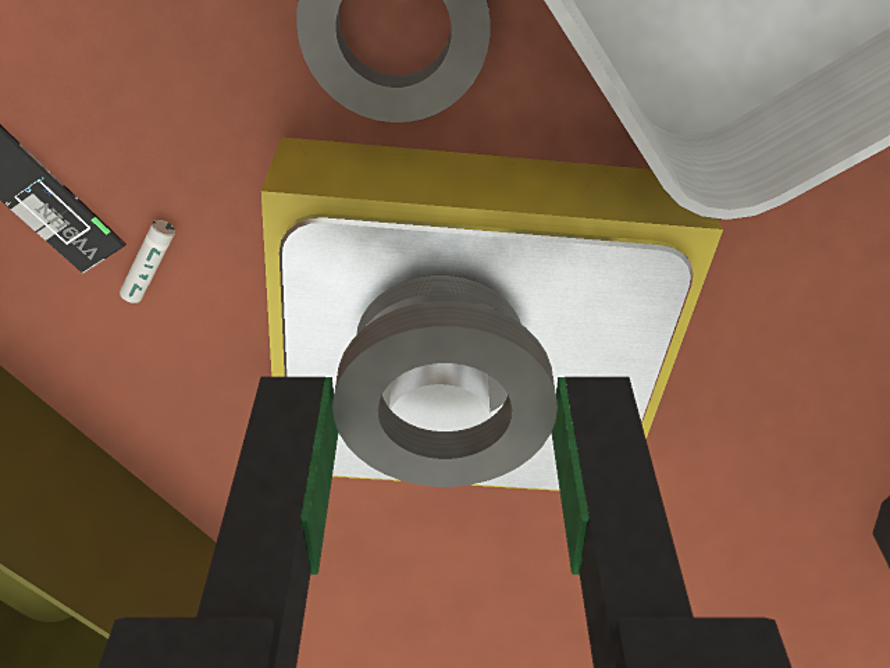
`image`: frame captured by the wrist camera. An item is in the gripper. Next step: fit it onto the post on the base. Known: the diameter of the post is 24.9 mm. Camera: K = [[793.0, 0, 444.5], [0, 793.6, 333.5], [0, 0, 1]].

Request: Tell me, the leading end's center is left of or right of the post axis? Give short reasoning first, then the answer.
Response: Leading end at (444, 386), post at (439, 421)
Gap along the axis ≈ 12.7 mm
Pushed straight on, it lands at (444, 347)
Its miss has a component of 5.1 px right
Scale that way ≈ 4.26 px/mm
Offset = 5.1 / 4.26 = 1.2 mm
=> right

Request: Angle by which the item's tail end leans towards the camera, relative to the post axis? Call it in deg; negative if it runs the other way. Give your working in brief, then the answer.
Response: Leading end at (444, 386)
10 mm back along its center line: (444, 419)
If it were straight, that would be at (444, 419)
The difference has a component of 0.0 px towards the camera
At about 3.48 px/mm, that's 0.0 / 3.48 = 0.0 mm
Its tail end leans asin(0.0 / 10) = 0° that way
=> 0

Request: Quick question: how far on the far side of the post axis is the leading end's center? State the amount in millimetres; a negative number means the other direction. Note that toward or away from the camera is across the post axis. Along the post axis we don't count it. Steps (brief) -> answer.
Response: Leading end at (444, 386), post at (439, 421)
Gap along the axis ≈ 12.7 mm
Pushed straight on, it lands at (444, 347)
Its miss has a component of 73.8 px towards the camera
Scale that way ≈ 3.13 px/mm
Offset = 73.8 / 3.13 = 23.6 mm
=> -23.6
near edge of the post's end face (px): (439, 384)
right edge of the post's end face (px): (490, 421)
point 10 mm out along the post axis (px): (439, 452)
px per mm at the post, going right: 4.1
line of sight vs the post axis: 45°
